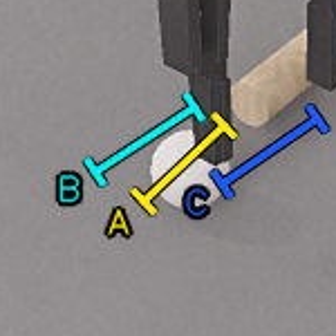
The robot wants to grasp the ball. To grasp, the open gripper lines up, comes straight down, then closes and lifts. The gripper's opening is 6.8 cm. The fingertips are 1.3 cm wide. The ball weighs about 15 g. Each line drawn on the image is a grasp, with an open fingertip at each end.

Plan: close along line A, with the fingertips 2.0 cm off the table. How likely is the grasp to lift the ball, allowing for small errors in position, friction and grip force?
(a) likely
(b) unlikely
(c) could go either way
a
